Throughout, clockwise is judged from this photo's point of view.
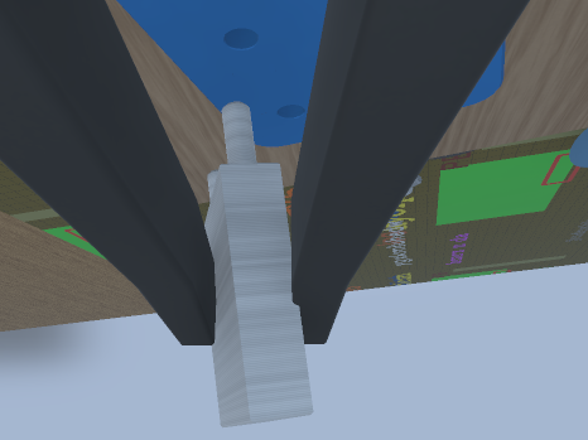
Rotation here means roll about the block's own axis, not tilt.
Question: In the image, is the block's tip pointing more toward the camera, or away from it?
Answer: Away

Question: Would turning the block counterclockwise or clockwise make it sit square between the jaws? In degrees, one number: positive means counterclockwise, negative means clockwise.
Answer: 13.3
